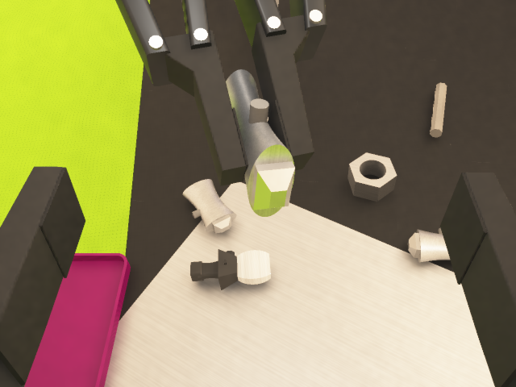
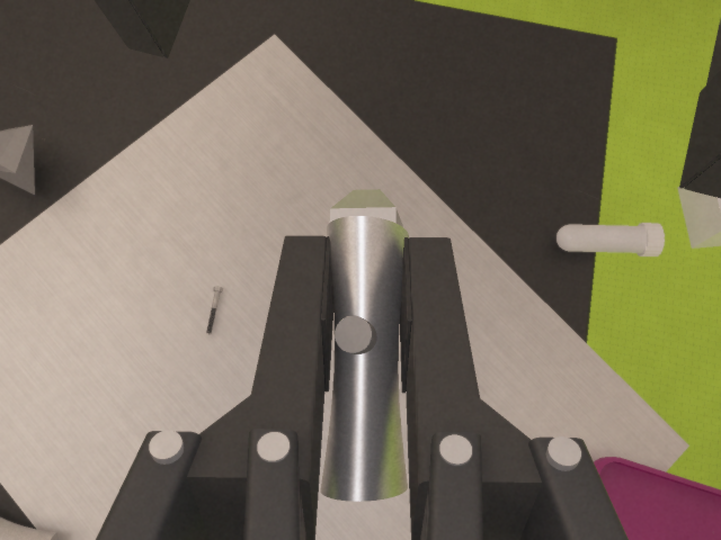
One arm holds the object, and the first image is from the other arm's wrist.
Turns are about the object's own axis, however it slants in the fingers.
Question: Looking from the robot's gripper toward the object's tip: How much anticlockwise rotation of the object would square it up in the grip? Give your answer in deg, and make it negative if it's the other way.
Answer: -8
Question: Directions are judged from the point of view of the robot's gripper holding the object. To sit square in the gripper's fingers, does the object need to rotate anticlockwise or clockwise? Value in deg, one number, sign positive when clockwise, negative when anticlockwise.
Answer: +8
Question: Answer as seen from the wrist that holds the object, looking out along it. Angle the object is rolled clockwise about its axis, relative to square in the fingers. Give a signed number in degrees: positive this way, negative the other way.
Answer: -8
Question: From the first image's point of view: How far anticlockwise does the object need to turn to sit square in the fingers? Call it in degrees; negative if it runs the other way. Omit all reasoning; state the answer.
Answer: +8
